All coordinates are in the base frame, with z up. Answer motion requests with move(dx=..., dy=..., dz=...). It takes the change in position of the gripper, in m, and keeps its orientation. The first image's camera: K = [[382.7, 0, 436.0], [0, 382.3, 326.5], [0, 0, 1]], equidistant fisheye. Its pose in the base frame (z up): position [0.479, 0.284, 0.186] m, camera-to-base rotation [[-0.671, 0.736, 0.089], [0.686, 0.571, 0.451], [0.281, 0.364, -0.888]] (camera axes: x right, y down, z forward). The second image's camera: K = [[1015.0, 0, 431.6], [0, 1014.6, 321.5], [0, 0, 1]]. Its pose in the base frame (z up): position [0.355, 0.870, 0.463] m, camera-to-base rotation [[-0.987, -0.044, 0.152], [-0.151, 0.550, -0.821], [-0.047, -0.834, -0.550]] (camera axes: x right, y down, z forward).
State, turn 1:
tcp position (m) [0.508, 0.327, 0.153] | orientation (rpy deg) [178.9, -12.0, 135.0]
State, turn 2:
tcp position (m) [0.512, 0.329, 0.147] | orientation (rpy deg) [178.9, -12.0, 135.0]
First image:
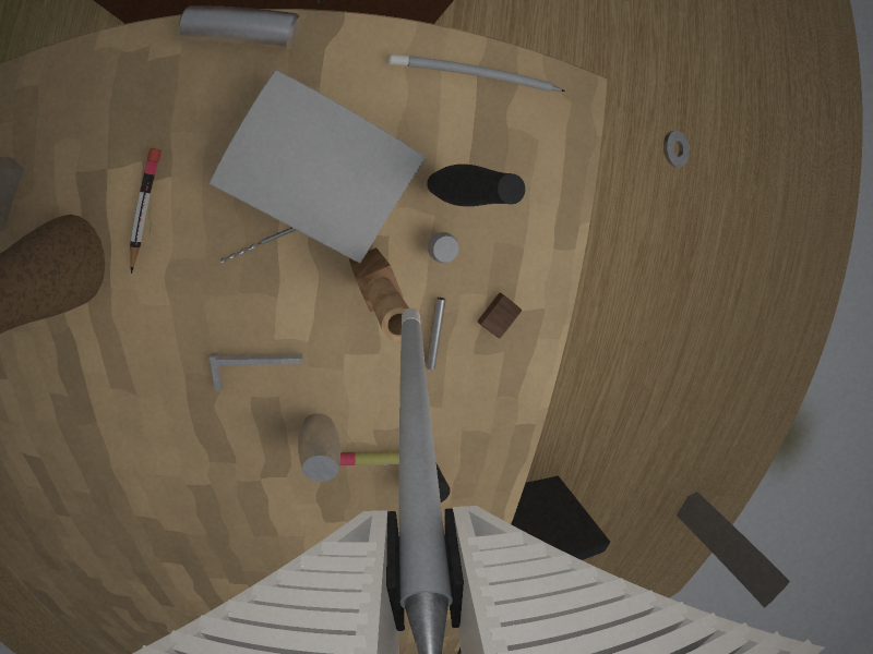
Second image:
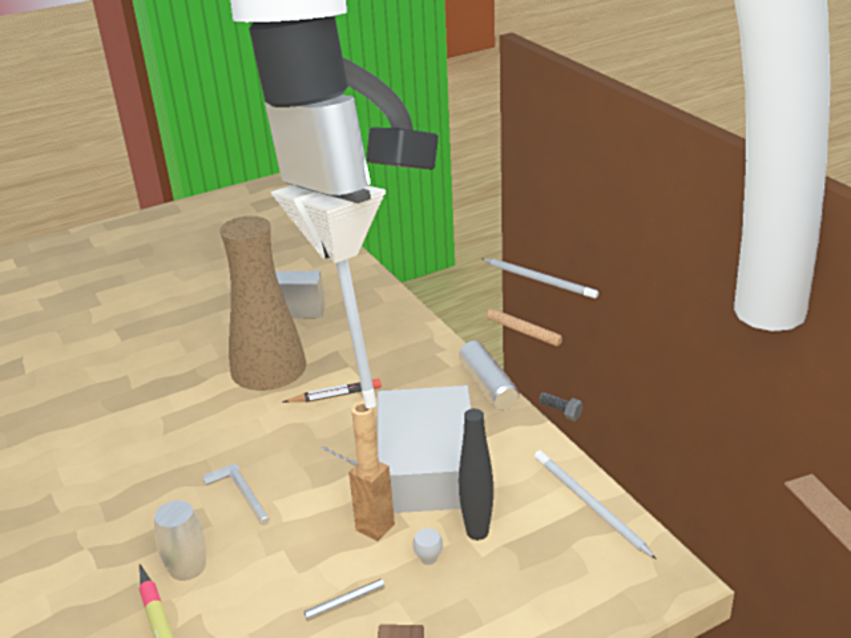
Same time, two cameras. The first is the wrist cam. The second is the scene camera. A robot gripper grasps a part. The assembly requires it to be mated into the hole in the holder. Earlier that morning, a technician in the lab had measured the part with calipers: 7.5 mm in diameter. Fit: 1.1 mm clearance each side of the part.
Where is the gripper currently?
[0.512, 0.329, 0.147]

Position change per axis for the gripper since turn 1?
[0.004, 0.002, -0.006]

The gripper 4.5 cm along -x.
move(dx=-0.045, dy=0.000, dz=0.000)
